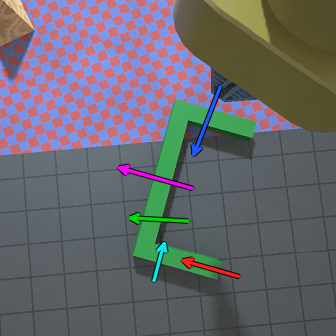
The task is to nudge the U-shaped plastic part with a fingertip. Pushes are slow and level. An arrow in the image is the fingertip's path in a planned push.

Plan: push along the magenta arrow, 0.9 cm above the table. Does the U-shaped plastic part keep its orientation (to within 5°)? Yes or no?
Yes
